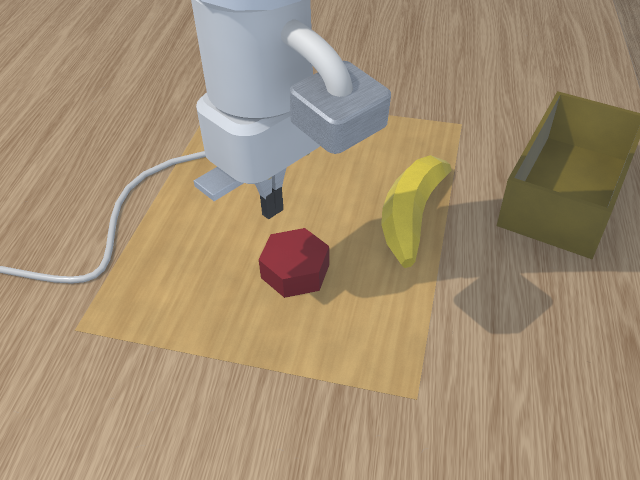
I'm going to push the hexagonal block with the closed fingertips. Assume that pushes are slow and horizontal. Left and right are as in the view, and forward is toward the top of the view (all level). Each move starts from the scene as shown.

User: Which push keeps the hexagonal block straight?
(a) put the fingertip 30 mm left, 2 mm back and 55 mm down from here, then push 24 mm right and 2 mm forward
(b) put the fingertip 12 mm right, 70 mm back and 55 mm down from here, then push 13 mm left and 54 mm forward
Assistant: (a)

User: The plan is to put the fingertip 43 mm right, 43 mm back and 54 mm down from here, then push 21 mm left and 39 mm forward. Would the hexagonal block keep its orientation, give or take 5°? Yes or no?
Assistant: No

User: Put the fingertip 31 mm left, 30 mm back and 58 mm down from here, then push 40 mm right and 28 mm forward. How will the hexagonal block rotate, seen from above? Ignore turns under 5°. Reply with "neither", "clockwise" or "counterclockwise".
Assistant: neither
